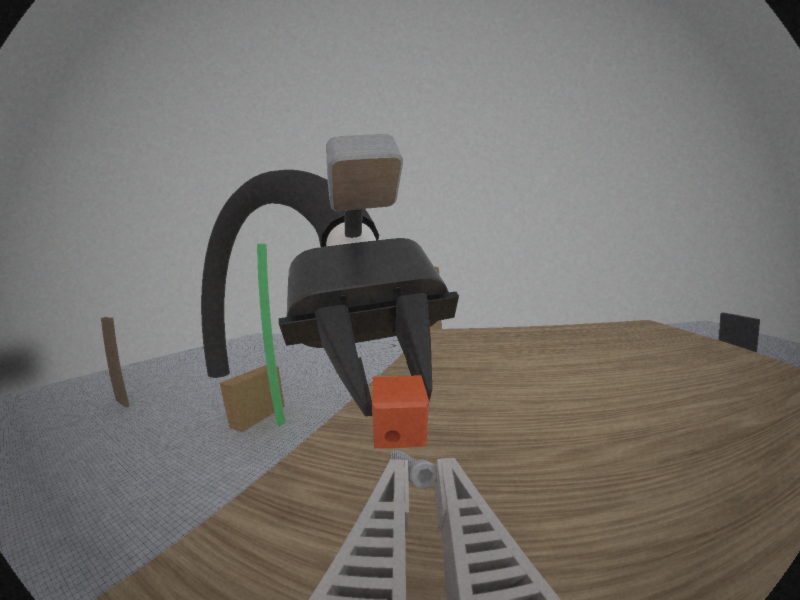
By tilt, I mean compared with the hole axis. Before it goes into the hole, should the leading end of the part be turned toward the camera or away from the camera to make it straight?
toward
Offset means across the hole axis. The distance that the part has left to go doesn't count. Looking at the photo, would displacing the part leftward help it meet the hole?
Yes
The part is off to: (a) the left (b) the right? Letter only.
b
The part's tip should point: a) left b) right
b
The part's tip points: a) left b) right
a
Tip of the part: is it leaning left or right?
Left.
